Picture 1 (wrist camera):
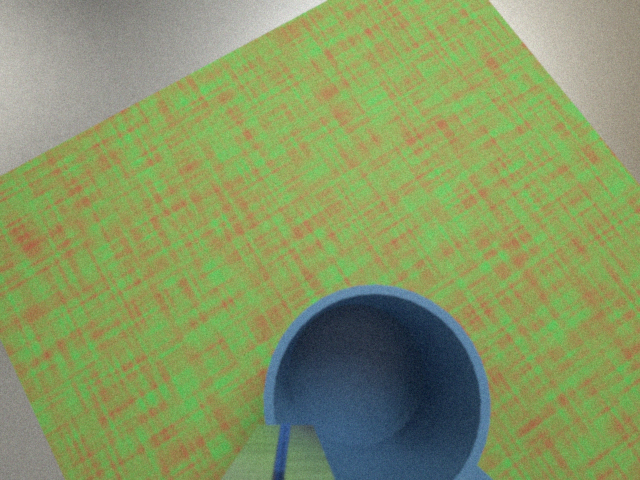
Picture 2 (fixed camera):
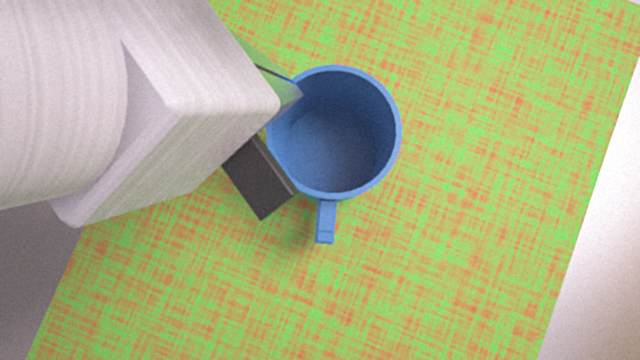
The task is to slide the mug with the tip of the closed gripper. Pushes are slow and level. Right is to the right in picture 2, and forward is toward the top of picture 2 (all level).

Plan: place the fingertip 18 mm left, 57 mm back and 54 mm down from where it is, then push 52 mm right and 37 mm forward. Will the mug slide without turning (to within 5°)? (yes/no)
yes
